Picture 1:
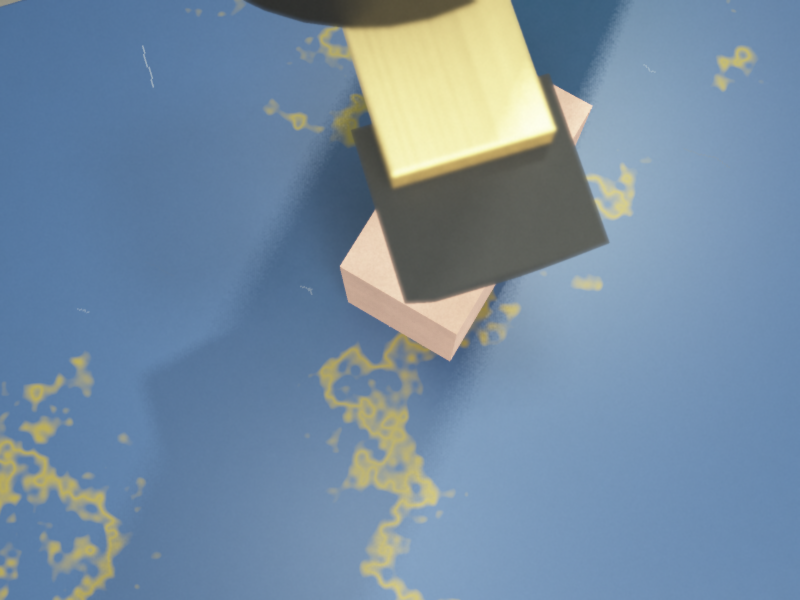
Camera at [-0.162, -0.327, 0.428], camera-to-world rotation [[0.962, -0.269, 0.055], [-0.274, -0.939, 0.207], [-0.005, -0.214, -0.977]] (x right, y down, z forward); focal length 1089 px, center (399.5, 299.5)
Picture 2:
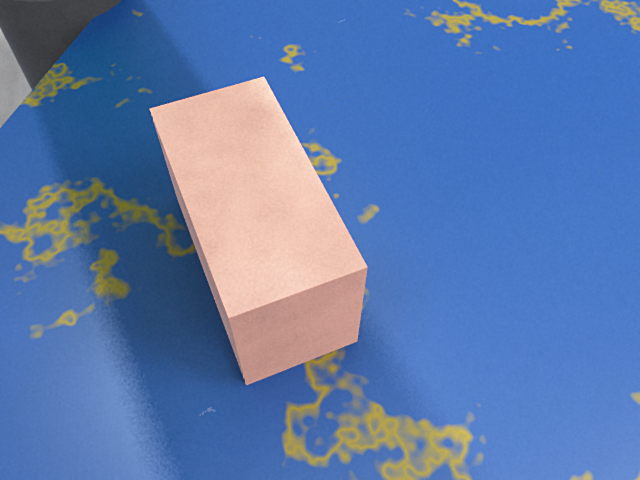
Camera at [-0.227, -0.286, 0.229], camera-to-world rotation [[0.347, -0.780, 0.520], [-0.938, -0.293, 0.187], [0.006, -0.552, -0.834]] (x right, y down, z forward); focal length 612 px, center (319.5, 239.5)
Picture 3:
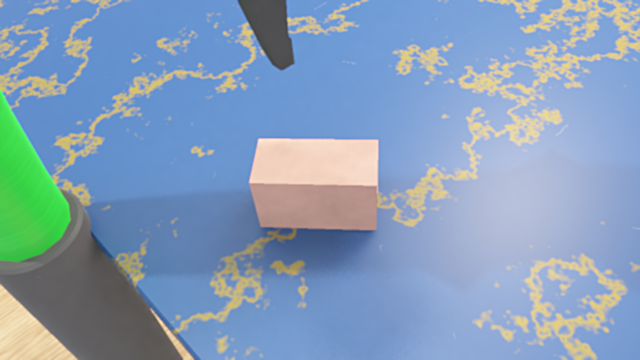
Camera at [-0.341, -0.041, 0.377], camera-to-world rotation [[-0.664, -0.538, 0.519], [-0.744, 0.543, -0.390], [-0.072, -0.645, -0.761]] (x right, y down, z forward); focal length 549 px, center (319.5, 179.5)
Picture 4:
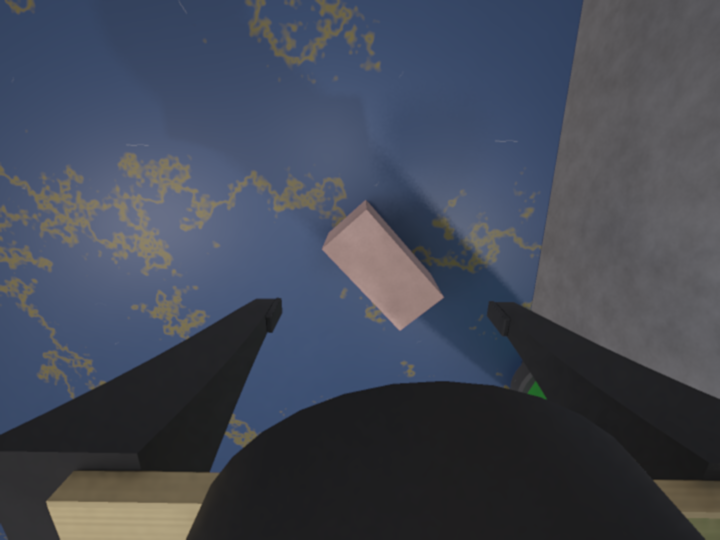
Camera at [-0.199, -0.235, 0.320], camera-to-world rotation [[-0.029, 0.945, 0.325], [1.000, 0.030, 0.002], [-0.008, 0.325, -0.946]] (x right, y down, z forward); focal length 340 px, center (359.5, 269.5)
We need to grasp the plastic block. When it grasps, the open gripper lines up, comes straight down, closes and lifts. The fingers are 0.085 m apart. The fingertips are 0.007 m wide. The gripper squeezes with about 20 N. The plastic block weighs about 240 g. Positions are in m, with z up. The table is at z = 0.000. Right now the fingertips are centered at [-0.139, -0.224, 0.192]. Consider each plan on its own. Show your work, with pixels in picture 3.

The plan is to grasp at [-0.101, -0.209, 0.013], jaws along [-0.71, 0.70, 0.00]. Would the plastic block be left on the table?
Open fingertips: [306, 238] and [312, 160]
Their height above the table: 0.013 m
Way in: clear.
The fingers overlap it by 0.045 m from their tips.
Width at the pads: 0.047 m
Once gripped, the pads press on it head-on.
Weight: about 240 g
Center of mass: [317, 184], 0.008 m horizontally from the middle of where it's gripped
The pads can hold that.
Answer: No

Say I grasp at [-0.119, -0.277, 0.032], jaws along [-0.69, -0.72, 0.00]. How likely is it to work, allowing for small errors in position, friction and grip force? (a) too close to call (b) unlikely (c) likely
Open fingertips: [332, 152] and [432, 149]
Their height above the table: 0.032 m
Way in: clear.
Between the pads: nothing. They close 0.007 m to the side of it.
Answer: b

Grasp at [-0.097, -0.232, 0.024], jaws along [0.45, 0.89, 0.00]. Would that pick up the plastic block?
Open fingertips: [277, 183] and [373, 159]
Their height above the table: 0.024 m
Way in: a finger hits the plastic block at [271, 160].
Answer: No

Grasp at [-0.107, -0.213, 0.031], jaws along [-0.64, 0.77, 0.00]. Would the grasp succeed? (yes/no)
Open fingertips: [308, 226] and [324, 147]
Their height above the table: 0.031 m
Way in: clear.
The fingers overlap it by 0.028 m from their tips.
Width at the pads: 0.047 m
Once gripped, the pads press on it head-on.
Weight: about 240 g
Center of mass: [317, 184], 0.002 m horizontally from the middle of where it's gripped
The pads can hold that.
Answer: yes
